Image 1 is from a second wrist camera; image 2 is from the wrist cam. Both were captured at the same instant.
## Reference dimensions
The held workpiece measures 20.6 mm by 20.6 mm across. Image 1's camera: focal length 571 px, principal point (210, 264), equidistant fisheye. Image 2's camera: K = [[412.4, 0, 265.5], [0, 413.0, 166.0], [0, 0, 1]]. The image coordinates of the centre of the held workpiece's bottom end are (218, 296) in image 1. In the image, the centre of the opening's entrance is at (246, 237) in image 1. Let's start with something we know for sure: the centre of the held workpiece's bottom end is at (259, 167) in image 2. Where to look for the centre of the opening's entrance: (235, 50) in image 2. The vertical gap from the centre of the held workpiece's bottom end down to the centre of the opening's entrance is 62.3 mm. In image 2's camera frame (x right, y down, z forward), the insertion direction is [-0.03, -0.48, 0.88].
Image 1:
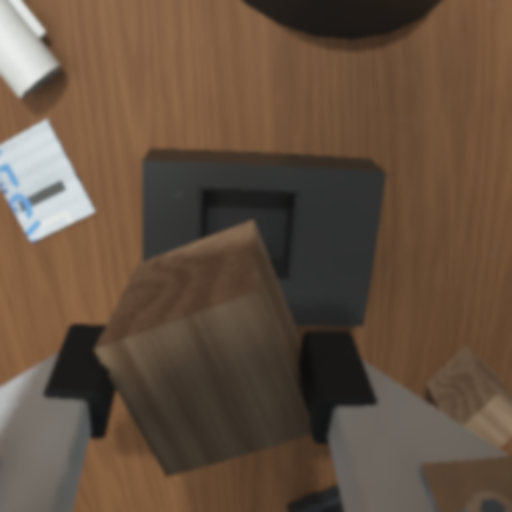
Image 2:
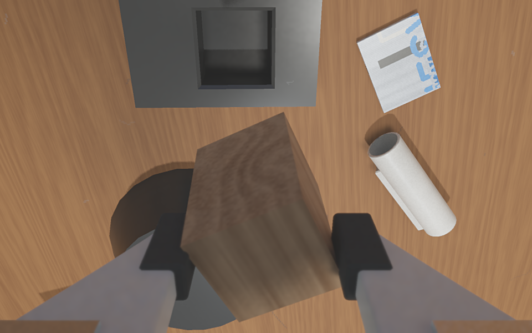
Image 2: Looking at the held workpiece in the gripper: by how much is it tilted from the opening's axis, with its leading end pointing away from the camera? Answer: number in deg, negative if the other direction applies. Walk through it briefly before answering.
Leading end at (259, 167)
30 mm back along its center line: (267, 264)
If it were straight, that would be at (261, 256)
The difference has a component of 8.3 px further from the camera
At about 4.73 px/mm, that's 8.3 / 4.73 = 1.8 mm
Its back end leans asin(1.8 / 30) = 3° that way, so its leading end points nearer to the camera
Final answer: -3
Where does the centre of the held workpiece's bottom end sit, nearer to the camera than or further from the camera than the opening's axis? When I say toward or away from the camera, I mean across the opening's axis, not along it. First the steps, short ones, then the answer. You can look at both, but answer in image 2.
Image 2: leading end at (259, 167), opening at (235, 50)
Image 1: leading end at (218, 296), opening at (246, 237)
Let g be the gap along the axis, d the offset away from image 2's camera, and s the offset to the right in image 2
s ≈ 8.6 mm
In image 2 it looks 24.0 mm out along the axis: 0.23 g + 0.97 d - 0.13 s = 24.0
In image 1 it looks 9.4 mm out along the axis: 0.35 g - 0.91 d - 0.22 s = 9.4
Solving: g = 61.6 mm, d = 11.3 mm
Final answer: further
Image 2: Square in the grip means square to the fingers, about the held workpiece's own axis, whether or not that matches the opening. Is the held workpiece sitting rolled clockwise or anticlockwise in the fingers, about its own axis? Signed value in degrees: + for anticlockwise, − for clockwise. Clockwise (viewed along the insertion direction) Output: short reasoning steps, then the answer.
Across its leading end, its midline runs from (219, 184) to (301, 150)
Square in the fingers, that would run from (214, 168) to (304, 166)
So it's rolled about 24° anticlockwise
Final answer: +24
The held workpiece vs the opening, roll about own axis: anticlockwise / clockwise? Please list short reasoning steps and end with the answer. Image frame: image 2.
Across its leading end, its midline runs from (219, 184) to (301, 150)
Matched to the opening, that would run from (214, 168) to (304, 166)
So it's rolled about 24° anticlockwise
Final answer: anticlockwise
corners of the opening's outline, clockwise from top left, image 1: (202, 191), (296, 195), (288, 281), (199, 277)
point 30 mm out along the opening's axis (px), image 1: (251, 282)
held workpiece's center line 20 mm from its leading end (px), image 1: (212, 352)
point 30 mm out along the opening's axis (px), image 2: (230, 74)
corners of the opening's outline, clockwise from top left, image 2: (195, 11), (272, 10), (271, 85), (200, 86)
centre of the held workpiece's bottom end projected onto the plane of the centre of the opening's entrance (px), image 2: (257, 83)
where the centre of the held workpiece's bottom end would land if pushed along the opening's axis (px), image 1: (220, 194)
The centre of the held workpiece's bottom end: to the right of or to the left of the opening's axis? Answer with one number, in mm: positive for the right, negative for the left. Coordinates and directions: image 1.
-6.5
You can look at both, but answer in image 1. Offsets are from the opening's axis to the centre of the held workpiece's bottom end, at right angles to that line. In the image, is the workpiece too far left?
Yes
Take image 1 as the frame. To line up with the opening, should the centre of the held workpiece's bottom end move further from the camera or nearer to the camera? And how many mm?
12.7 mm further
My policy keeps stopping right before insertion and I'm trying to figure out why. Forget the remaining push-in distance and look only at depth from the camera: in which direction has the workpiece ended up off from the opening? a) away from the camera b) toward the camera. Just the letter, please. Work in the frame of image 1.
b
